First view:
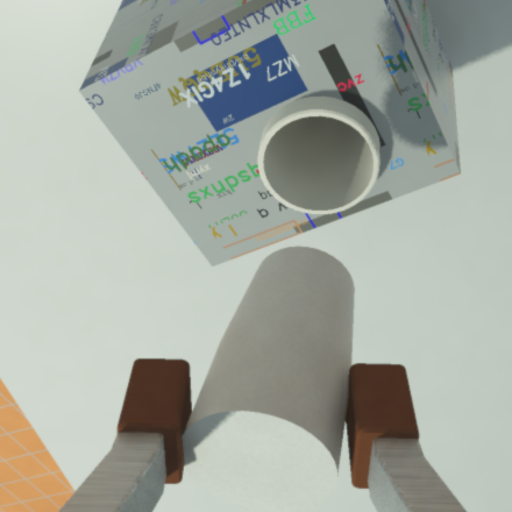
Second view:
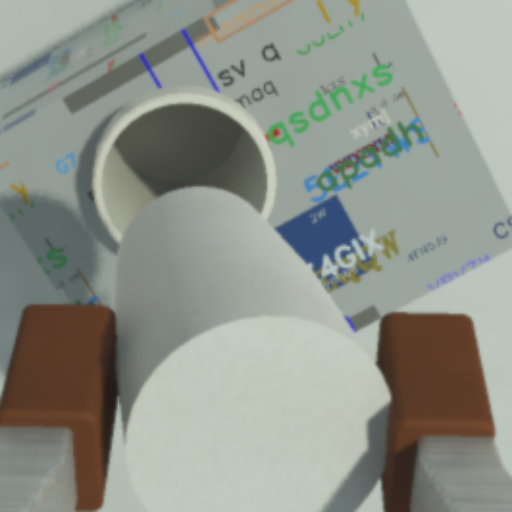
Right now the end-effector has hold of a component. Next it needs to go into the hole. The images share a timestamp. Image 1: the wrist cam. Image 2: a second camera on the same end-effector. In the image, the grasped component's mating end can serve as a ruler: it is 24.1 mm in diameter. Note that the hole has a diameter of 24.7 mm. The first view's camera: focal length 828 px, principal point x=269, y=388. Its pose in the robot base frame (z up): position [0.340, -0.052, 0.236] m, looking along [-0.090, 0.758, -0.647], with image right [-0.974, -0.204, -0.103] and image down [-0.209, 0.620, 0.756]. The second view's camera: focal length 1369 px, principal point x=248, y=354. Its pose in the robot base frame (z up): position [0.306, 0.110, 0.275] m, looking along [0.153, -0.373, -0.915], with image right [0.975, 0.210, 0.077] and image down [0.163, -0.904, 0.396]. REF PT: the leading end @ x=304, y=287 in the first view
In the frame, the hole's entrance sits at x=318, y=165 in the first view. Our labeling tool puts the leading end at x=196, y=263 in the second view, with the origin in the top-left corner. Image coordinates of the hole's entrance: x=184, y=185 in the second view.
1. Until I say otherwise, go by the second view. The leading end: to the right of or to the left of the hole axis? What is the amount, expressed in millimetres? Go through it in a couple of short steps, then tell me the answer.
Leading end at x=196, y=263, hole at x=184, y=185
Gap along the axis ≈ 38.5 mm
Pushed straight in, it lands at x=185, y=175
Its miss has a component of 1.6 px to the right
Scale that way ≈ 6.75 px/mm
Offset = 1.6 / 6.75 = 0.2 mm
Answer: 0.2 mm right

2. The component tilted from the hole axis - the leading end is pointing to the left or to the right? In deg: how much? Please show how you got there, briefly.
Leading end at x=196, y=263
30 mm back along its center line: x=236, y=371
If it were straight, that would be at x=209, y=361
The difference has a component of 26.0 px to the right
At about 9.76 px/mm, that's 26.0 / 9.76 = 2.7 mm
Its back end leans asin(2.7 / 30) = 5° that way, so its leading end points to the left
Answer: 5° left

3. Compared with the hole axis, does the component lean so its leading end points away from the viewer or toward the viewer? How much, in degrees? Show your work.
If it were straight, the component would be seen about 20° from end-on
It's seen about 23° from end-on
Its back end leans 23 - 20 = 3° away from the viewer, so its leading end points toward the viewer
Answer: 3° toward

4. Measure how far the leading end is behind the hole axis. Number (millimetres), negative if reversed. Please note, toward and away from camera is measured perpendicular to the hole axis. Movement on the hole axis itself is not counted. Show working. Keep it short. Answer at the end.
The second view: leading end at x=196, y=263, hole at x=184, y=185
The first view: leading end at x=304, y=287, hole at x=318, y=165
Let g be the gap along the axis, d the offset away from the second view's camera, and s the offset to the right in the second view
s ≈ 0.2 mm
In the second view it looks 9.5 mm out along the axis: 0.28 g + 0.96 d = 9.5
In the first view it looks 22.9 mm out along the axis: 0.56 g - 0.81 d + 0.13 s = 22.9
Solving: g = 38.8 mm, d = -1.4 mm
Answer: -1.4
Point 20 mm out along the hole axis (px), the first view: x=311, y=221
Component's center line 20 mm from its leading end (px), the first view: x=285, y=358
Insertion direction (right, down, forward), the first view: [0.10, -0.76, 0.65]
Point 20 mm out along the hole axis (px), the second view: x=190, y=227
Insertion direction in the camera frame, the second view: [-0.08, -0.40, 0.92]
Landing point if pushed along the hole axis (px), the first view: x=317, y=171
